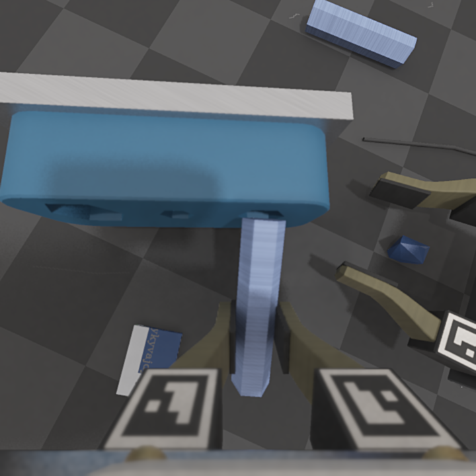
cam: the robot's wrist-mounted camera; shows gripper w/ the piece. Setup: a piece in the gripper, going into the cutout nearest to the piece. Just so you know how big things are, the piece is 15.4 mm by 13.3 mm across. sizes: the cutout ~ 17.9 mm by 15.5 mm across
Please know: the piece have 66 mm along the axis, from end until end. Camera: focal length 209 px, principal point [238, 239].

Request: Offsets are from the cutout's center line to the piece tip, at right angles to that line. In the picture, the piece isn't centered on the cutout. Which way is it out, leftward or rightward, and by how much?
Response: Rightward, 1.1 mm
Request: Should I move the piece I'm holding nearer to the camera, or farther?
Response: I should move it farther.
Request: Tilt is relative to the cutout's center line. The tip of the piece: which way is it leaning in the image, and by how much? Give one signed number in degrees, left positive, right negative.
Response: -5.9°
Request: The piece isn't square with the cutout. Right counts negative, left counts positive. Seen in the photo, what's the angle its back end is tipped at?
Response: 5.9°
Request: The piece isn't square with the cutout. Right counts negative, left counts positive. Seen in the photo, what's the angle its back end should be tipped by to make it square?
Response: -5.9°
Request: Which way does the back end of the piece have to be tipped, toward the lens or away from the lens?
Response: Toward the lens
